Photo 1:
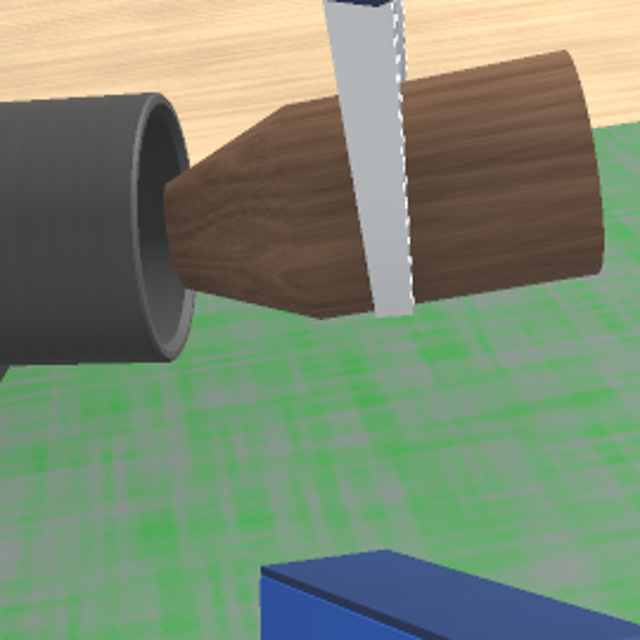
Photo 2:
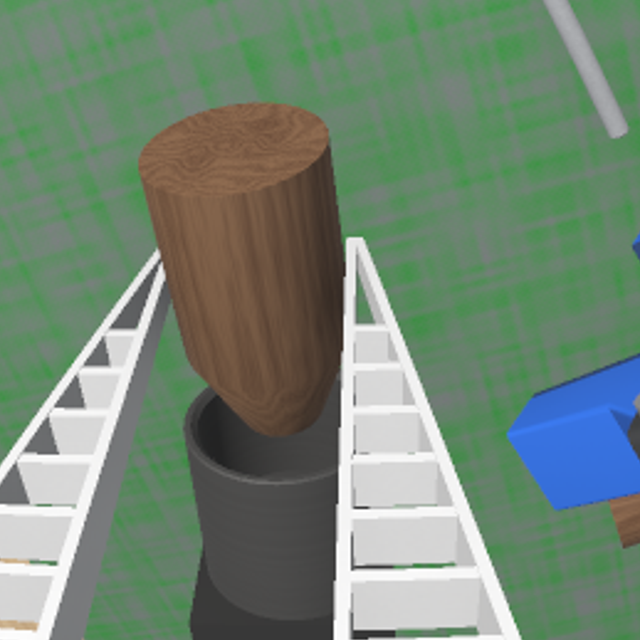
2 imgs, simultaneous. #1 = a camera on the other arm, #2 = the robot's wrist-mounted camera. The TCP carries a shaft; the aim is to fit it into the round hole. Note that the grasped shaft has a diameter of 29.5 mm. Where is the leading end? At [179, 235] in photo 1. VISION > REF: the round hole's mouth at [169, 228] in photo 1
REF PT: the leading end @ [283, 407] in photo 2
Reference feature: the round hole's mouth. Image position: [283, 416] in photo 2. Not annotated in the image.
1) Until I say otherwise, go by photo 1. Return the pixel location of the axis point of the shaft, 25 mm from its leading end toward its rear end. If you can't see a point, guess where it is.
[356, 203]
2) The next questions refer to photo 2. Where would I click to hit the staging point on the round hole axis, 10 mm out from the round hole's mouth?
[279, 371]
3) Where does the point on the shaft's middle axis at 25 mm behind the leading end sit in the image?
[262, 299]
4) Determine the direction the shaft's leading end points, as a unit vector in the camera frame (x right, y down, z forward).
[0.10, 0.82, 0.56]
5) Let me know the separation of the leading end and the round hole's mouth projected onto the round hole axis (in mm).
1
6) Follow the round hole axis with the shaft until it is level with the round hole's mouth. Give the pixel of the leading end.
[283, 412]
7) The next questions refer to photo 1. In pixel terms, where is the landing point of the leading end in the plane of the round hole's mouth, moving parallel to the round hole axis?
[170, 236]
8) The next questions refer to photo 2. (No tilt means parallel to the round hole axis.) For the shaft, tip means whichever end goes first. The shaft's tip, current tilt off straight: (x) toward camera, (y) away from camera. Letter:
y
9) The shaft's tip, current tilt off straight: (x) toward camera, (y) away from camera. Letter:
y
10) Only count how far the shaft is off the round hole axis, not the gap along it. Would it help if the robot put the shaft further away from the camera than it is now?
No
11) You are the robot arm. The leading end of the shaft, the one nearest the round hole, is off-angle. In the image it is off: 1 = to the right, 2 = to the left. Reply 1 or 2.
1
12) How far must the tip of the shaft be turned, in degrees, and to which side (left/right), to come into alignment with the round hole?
4.6 degrees, left
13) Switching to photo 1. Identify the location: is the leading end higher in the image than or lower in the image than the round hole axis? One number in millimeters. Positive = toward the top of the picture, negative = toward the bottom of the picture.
-1
